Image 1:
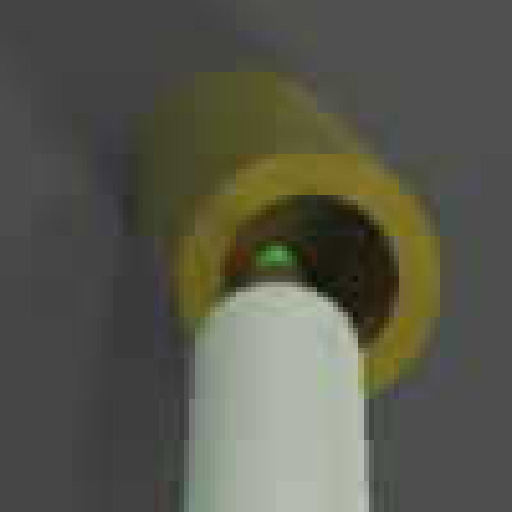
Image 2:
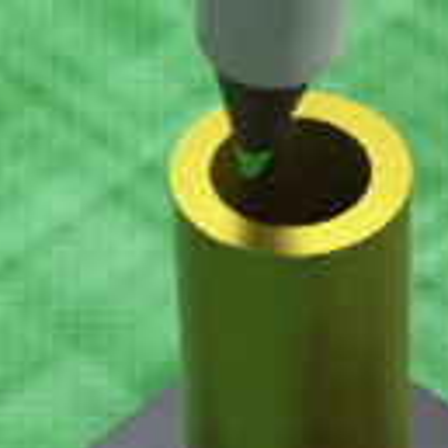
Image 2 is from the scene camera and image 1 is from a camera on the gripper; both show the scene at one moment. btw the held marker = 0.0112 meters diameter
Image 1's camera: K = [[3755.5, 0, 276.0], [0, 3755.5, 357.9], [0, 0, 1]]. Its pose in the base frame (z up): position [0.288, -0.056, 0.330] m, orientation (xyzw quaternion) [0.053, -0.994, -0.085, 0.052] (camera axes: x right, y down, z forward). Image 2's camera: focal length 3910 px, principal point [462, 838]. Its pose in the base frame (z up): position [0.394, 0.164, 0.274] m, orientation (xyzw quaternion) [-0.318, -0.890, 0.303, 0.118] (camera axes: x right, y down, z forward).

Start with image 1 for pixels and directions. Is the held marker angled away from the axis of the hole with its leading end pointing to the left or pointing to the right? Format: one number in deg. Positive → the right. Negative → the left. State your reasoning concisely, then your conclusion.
Leading end at [276, 255]
30 mm back along its center line: [276, 431]
If it were straight, that would be at [321, 325]
The difference has a component of 43.5 px to the left
At about 15.63 px/mm, that's 43.5 / 15.63 = 2.8 mm
Its tail end leans asin(2.8 / 30) = 5° that way, so its leading end points to the right
=> 5
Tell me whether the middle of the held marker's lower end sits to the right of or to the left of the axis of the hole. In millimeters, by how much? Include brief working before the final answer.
Leading end at [276, 255], hole at [310, 281]
Gap along the axis ≈ 0.3 mm
Pushed straight in, it lands at [276, 255]
Its miss has a component of 34.2 px to the left
Scale that way ≈ 13.94 px/mm
Offset = 34.2 / 13.94 = 2.5 mm
=> left, 2.5 mm
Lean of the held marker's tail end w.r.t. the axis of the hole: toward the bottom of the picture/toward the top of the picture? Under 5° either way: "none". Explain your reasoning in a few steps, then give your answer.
Leading end at [276, 255]
30 mm back along its center line: [276, 431]
If it were straight, that would be at [321, 325]
The difference has a component of 107.4 px toward the bottom of the picture
At about 15.45 px/mm, that's 107.4 / 15.45 = 7.0 mm
Its tail end leans asin(7.0 / 30) = 13° that way, so its leading end points toward the top of the picture
=> down
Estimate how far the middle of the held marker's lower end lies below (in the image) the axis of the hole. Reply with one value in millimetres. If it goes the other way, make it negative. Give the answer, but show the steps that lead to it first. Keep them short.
Leading end at [276, 255], hole at [310, 281]
Gap along the axis ≈ 0.3 mm
Pushed straight in, it lands at [276, 255]
Its miss has a component of 26.6 px toward the top of the picture
Scale that way ≈ 13.85 px/mm
Offset = 26.6 / 13.85 = 1.9 mm
=> -1.9
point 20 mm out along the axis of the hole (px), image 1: [341, 328]
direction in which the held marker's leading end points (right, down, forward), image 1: [0.00, -0.40, 0.92]
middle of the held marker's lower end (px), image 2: [250, 171]
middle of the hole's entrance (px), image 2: [290, 171]
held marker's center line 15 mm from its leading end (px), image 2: [265, 56]
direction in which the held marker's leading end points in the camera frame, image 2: [-0.12, 0.42, 0.90]
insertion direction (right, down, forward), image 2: [-0.02, 0.62, 0.79]
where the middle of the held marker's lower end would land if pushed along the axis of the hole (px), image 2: [250, 174]
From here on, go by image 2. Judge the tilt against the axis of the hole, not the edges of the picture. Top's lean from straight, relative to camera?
13° toward the camera.
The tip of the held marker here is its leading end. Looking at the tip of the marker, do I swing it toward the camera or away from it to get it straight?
Toward
